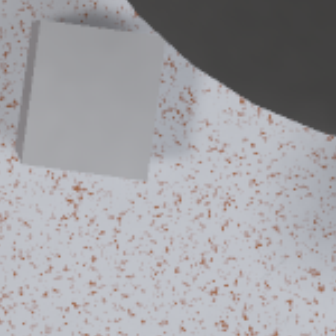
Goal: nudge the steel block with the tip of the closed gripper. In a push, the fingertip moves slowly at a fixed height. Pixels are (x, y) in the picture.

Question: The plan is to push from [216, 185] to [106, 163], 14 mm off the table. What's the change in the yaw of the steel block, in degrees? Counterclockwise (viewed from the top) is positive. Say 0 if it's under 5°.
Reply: -33
